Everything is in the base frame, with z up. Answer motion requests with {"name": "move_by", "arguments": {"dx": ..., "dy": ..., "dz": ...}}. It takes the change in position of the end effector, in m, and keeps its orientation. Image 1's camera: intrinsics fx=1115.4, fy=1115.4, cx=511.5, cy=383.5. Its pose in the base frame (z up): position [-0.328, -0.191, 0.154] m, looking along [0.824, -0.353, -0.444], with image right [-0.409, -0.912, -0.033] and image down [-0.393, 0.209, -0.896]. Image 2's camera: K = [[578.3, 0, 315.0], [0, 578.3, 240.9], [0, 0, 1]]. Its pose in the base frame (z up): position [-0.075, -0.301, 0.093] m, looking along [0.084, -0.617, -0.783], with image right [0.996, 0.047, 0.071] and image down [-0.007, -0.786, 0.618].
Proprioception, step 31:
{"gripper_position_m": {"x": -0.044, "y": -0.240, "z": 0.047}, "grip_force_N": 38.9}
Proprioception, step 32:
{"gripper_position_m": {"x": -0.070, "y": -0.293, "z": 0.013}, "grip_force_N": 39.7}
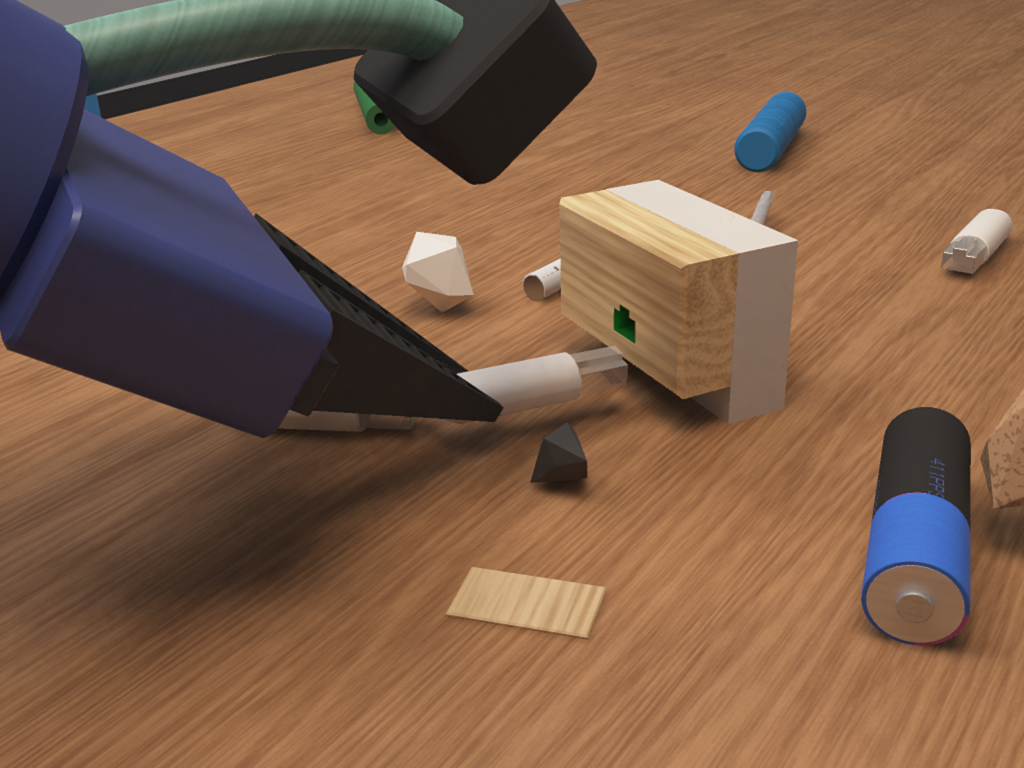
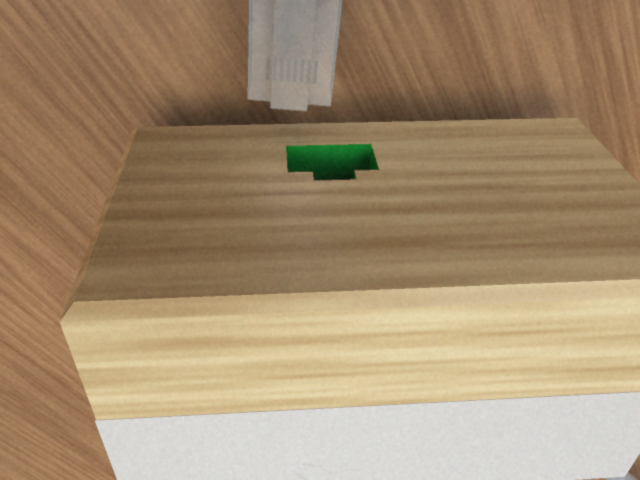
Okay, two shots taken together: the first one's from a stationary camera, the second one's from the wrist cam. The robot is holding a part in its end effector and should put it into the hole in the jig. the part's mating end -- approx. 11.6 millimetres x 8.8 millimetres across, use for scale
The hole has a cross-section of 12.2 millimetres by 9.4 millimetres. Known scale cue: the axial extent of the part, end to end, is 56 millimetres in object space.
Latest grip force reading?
39.7 N
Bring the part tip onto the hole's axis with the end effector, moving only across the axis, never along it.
{"name": "move_by", "arguments": {"dx": 0.005, "dy": 0.000, "dz": 0.010}}
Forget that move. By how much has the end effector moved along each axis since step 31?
{"x": -0.026, "y": -0.053, "z": -0.034}
